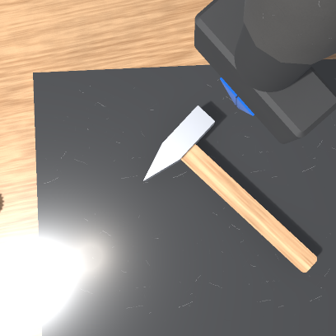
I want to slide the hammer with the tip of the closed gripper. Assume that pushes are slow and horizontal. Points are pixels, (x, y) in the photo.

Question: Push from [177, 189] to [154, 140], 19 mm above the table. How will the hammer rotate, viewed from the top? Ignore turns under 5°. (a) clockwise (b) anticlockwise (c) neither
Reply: a
